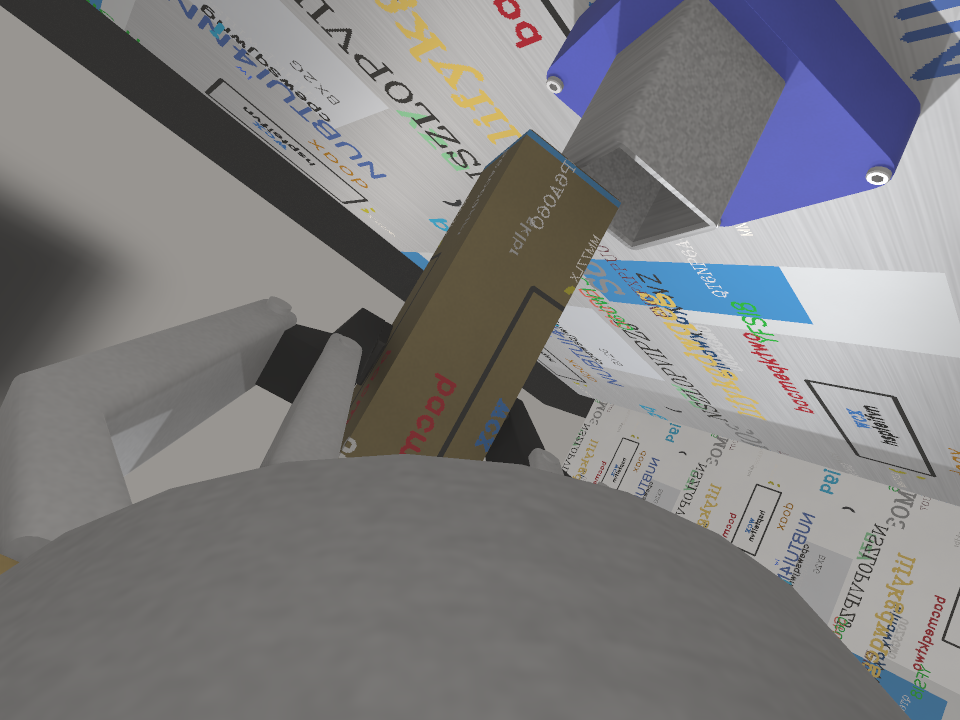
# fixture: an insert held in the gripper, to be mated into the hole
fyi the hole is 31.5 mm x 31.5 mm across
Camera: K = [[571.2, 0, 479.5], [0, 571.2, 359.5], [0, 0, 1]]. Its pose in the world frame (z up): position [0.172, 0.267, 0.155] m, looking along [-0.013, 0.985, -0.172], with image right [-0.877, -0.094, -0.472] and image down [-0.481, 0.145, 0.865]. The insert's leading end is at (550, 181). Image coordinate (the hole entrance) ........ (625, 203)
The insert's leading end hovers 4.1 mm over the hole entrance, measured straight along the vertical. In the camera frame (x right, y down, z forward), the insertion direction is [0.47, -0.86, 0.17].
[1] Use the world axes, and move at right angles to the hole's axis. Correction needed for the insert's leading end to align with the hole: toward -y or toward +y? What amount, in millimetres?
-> 2 mm -y

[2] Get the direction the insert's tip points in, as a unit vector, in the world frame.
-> [-0.01, -0.01, -1.00]

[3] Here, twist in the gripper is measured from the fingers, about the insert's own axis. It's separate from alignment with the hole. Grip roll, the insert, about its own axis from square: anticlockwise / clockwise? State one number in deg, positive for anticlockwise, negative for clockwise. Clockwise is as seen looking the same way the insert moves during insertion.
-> -7

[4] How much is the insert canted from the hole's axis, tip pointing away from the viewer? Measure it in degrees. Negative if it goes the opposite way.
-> -1

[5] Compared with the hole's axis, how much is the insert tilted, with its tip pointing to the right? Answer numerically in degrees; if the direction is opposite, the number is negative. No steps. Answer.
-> 0

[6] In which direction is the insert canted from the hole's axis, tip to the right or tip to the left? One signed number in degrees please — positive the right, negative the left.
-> 0

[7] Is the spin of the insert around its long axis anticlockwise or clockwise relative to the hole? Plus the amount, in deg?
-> 1 degree anticlockwise

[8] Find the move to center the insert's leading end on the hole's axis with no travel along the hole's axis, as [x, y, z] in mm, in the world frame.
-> [-21.5, -2.3, 0.0]

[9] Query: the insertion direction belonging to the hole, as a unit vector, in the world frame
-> [0.00, 0.00, -1.00]

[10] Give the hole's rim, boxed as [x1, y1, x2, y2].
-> [555, 150, 704, 244]

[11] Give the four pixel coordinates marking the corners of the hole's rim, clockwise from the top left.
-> (555, 184), (618, 150), (704, 224), (631, 244)

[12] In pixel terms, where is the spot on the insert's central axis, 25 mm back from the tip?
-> (508, 255)

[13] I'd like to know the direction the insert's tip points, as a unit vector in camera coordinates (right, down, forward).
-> [0.48, -0.86, 0.16]

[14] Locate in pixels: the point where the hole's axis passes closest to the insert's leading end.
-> (619, 215)

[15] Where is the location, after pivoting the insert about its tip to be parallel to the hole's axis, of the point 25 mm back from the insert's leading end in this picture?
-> (509, 255)
